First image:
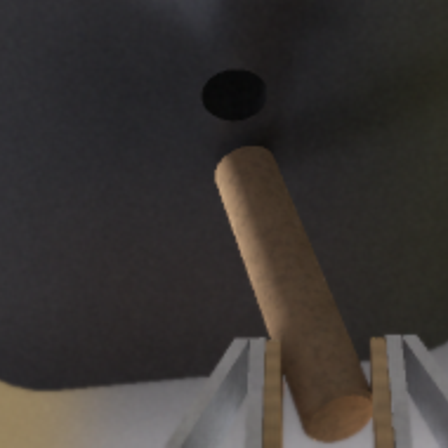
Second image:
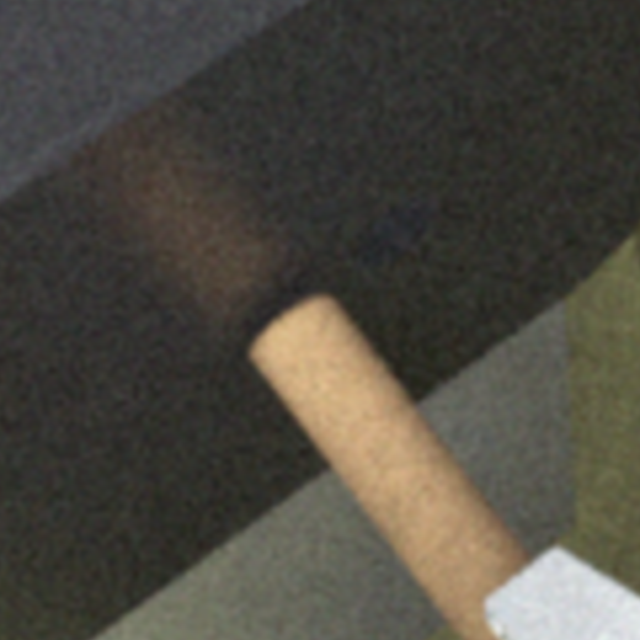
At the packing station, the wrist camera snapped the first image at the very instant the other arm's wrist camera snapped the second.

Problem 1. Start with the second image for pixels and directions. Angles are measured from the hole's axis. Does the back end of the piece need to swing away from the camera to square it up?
No
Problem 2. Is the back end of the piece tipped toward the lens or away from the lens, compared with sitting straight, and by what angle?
Away from the lens, 11.7°
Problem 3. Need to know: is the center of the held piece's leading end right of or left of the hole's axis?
left
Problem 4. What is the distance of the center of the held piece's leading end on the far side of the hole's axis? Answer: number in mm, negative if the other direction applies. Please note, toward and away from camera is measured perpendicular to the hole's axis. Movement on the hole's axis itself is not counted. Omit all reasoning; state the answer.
-2.1
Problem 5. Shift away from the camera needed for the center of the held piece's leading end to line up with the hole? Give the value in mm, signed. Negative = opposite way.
2.1
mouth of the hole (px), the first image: (234, 95)
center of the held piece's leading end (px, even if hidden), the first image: (244, 167)
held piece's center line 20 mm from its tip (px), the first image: (289, 283)
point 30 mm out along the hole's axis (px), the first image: (247, 281)
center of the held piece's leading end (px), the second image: (289, 322)
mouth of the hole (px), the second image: (396, 232)
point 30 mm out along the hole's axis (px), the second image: (622, 489)
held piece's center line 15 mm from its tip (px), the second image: (398, 467)
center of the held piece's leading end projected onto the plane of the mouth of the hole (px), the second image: (283, 315)
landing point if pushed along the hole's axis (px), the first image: (244, 162)
